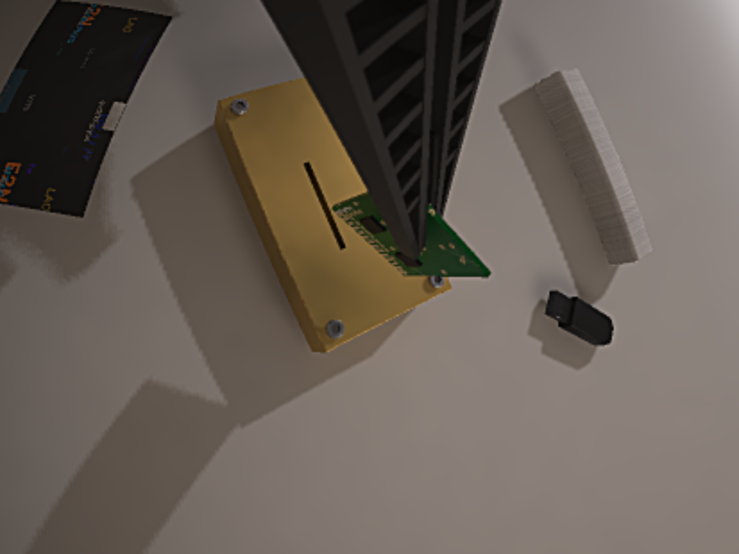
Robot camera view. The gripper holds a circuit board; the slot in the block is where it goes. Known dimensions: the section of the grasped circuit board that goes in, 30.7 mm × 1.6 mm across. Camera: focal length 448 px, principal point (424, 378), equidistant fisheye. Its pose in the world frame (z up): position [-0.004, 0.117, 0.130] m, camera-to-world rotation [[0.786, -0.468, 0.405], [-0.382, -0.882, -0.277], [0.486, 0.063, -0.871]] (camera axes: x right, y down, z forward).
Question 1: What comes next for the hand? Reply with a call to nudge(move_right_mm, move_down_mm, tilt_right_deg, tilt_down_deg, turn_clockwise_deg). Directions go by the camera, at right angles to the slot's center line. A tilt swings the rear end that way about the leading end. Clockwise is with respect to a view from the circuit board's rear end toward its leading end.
nudge(-10.1, -14.6, -4, -8, 29)
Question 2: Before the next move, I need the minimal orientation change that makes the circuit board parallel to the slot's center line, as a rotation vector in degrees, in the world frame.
[-9, 0, 0]
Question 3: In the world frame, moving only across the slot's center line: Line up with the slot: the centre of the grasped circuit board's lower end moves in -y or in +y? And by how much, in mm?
+y, 17.6 mm
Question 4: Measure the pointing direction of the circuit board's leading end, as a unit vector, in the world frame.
[0.00, 0.15, -0.99]
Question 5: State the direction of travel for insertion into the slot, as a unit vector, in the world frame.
[0.00, 0.00, -1.00]
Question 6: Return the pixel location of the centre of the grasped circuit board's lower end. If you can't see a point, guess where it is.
(370, 241)
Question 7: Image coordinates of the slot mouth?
(324, 204)
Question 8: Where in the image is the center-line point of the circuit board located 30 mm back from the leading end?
(426, 233)
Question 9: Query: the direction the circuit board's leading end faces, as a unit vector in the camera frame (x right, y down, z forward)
[-0.54, -0.20, 0.82]
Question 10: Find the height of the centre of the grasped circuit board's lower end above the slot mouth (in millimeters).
14.6 mm
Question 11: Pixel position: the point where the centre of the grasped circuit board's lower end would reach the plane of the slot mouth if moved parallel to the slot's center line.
(352, 251)
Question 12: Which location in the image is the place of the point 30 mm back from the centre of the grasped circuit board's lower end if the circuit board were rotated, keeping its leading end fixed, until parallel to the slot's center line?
(419, 215)
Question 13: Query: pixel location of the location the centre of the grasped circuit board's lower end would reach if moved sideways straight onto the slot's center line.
(339, 190)
